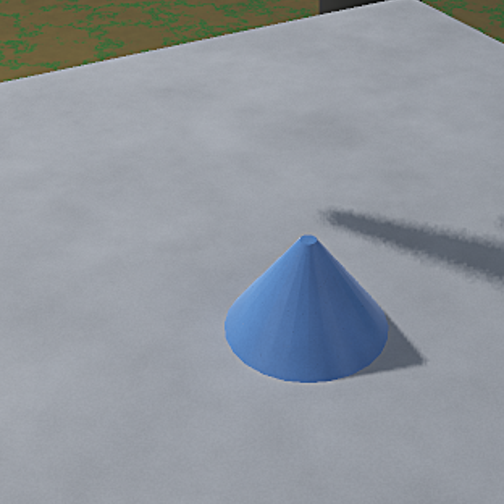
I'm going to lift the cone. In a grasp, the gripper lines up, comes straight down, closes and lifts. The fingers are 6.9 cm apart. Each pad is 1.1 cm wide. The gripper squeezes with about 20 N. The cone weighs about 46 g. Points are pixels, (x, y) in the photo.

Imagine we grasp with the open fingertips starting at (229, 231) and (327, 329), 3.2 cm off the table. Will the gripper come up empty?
Yes.
